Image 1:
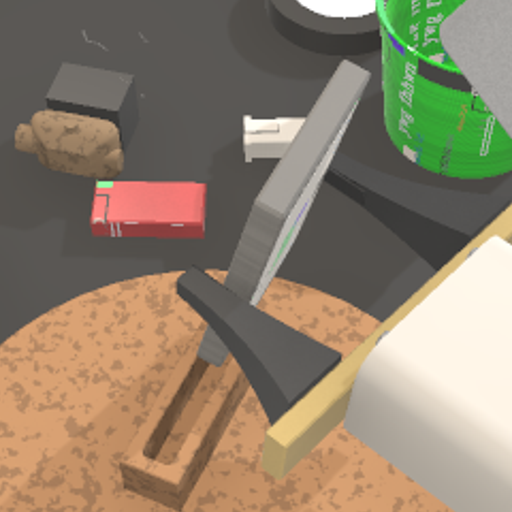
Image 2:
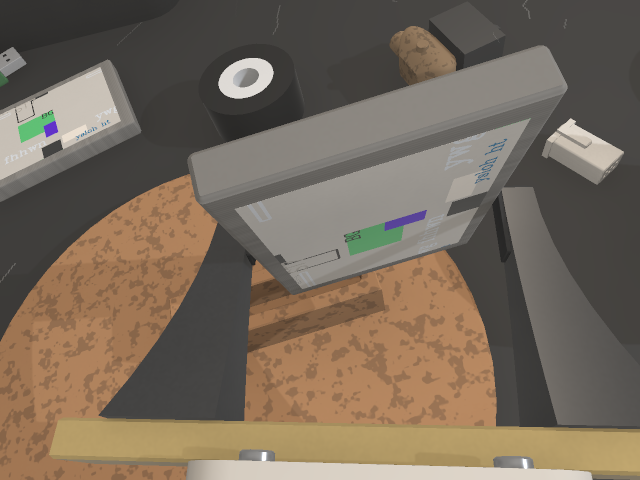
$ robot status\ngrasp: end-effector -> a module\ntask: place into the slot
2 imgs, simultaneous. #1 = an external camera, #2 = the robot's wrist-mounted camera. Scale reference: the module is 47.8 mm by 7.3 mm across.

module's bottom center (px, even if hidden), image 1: (246, 296)
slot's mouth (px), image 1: (197, 385)
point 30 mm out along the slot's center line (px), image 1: (191, 317)
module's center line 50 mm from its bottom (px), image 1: (292, 188)
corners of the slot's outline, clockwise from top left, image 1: (223, 311), (251, 321), (169, 466), (140, 454)
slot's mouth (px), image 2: (270, 293)
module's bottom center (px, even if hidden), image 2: (375, 256)
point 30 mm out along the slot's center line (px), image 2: (234, 238)
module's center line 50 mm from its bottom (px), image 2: (373, 184)
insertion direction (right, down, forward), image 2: [0.18, 0.49, 0.85]
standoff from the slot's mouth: 3 mm
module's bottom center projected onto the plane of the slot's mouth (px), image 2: (376, 262)
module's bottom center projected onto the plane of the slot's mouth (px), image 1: (246, 303)

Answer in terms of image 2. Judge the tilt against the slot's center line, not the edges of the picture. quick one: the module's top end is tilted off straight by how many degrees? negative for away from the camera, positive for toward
+14°

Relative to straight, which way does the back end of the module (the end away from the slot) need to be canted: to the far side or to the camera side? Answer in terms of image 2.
Far side

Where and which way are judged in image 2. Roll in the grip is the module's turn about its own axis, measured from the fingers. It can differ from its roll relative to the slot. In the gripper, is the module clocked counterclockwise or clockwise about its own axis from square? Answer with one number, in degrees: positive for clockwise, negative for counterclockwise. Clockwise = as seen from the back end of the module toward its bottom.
-16

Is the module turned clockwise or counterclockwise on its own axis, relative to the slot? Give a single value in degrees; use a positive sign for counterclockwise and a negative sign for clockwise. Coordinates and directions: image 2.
-1

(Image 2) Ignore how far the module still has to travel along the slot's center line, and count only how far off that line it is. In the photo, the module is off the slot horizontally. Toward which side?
The right side

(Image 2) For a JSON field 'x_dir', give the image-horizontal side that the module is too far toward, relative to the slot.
right
